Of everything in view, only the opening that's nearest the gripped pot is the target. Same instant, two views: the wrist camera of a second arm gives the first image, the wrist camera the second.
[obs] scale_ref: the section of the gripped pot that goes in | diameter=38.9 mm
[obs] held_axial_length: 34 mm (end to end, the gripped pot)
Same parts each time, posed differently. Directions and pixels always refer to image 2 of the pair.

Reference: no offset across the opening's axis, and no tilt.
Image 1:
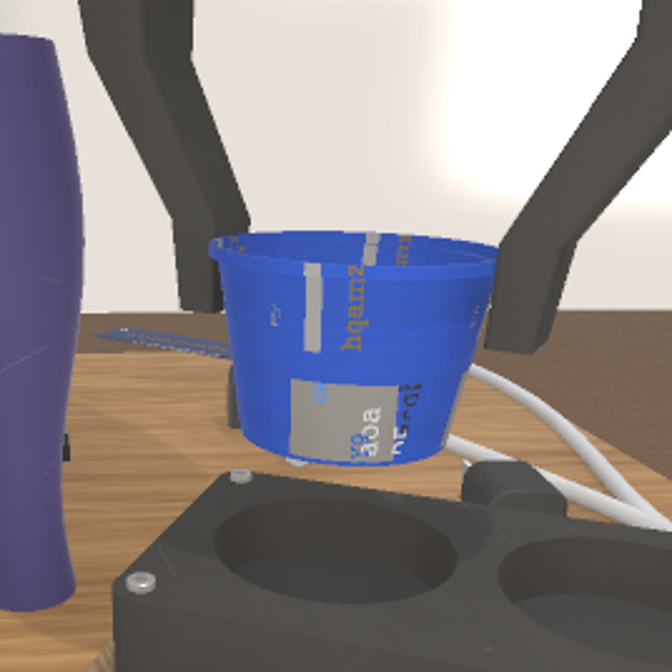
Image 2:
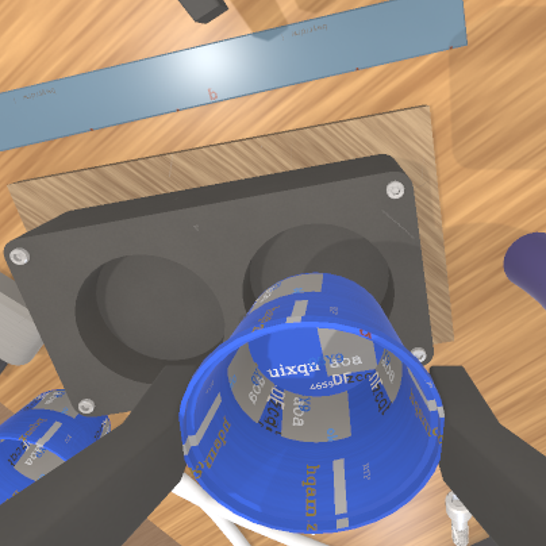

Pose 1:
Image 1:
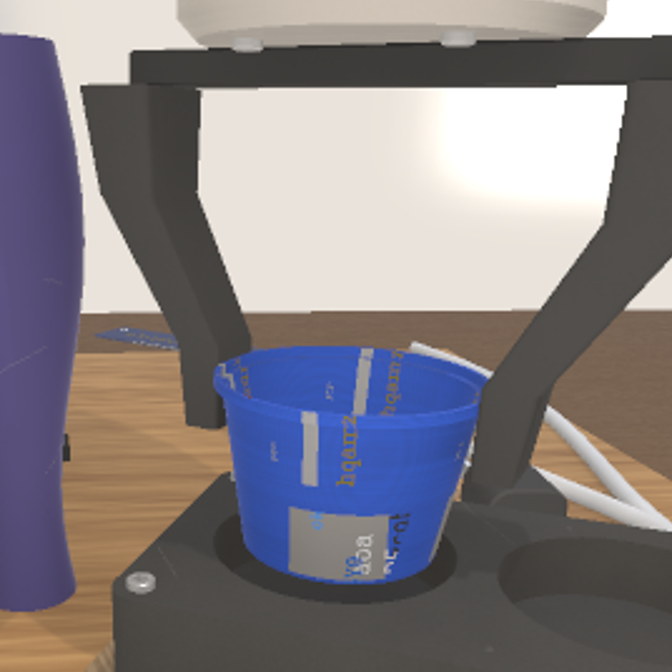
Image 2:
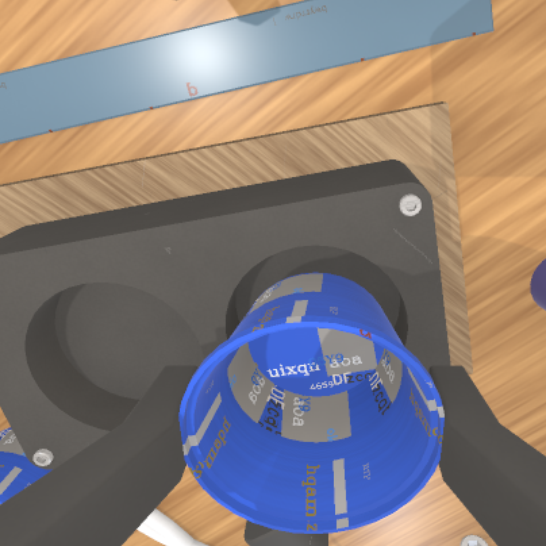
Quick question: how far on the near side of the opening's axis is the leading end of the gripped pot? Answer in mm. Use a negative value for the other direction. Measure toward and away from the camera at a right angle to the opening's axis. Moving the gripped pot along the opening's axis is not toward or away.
-2.3

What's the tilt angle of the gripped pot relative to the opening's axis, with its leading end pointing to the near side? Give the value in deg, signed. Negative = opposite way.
0

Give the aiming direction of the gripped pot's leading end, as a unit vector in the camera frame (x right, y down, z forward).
[0.00, -0.32, 0.95]

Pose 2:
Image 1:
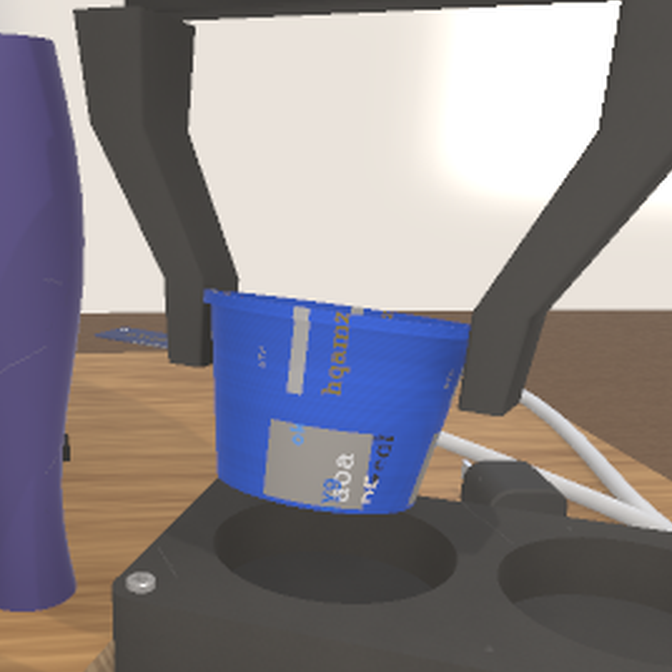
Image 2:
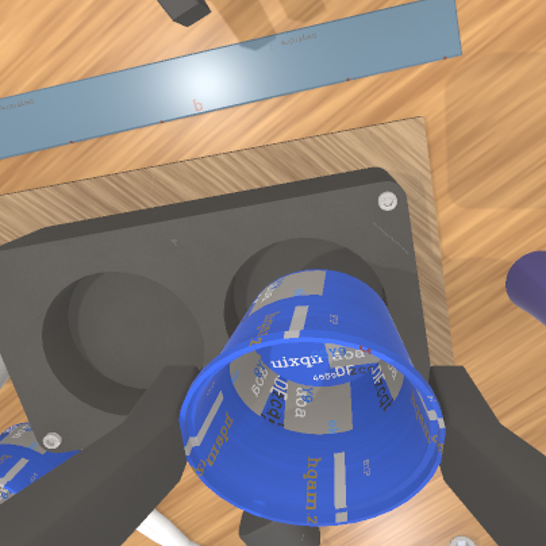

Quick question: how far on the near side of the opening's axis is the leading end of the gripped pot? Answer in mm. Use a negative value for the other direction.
+2.3

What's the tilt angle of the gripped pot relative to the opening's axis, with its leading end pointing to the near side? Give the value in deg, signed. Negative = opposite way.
+10

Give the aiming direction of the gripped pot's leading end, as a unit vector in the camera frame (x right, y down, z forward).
[0.03, -0.41, 0.91]

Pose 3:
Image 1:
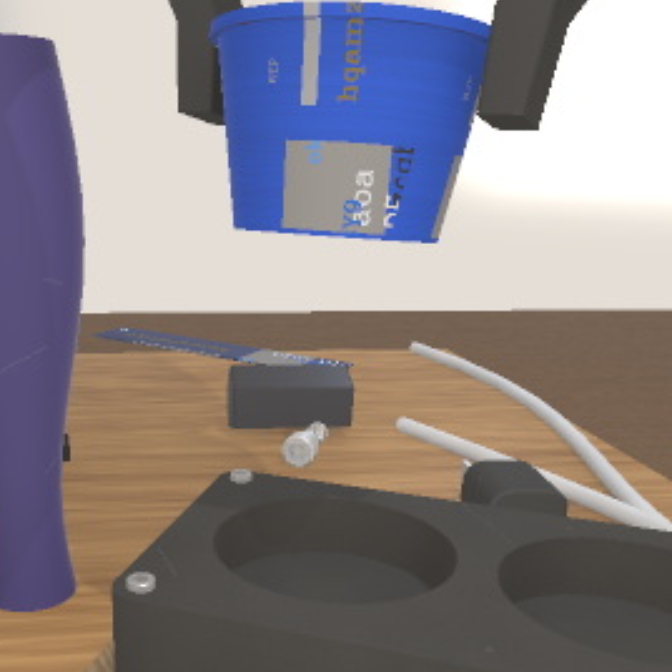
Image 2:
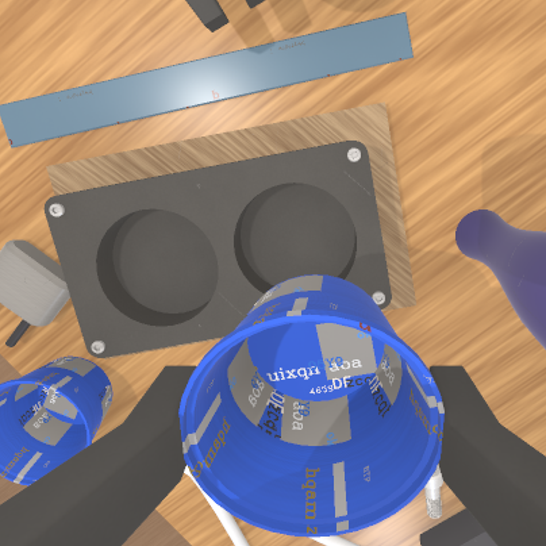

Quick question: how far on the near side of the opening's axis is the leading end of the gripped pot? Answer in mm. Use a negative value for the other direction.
-11.0

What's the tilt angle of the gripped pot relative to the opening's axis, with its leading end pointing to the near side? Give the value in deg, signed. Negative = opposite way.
+5

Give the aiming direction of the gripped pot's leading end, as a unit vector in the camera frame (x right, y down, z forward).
[0.00, -0.27, 0.96]

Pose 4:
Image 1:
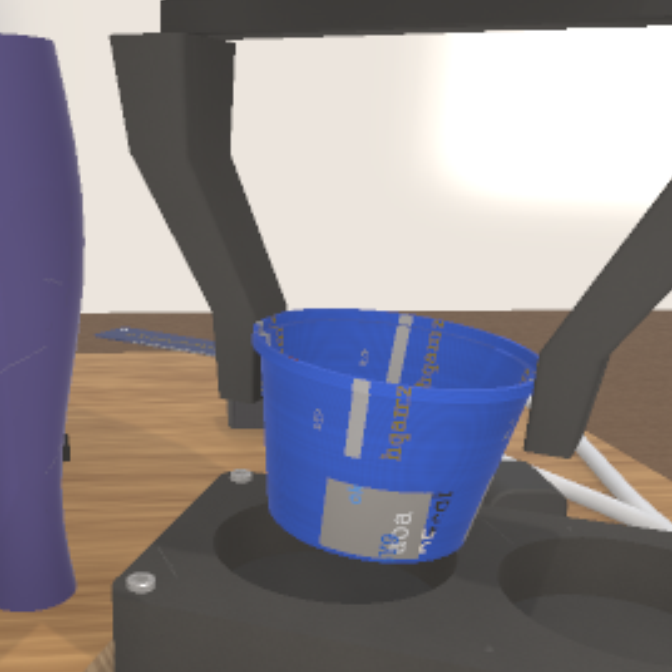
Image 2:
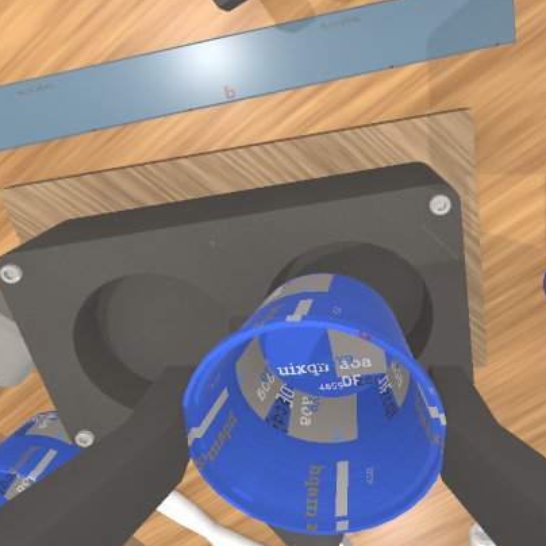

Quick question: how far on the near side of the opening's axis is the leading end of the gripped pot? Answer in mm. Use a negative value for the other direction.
-0.4

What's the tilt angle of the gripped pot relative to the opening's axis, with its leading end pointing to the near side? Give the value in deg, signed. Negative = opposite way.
-1

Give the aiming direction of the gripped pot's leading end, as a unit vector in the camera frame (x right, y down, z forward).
[0.08, -0.31, 0.95]
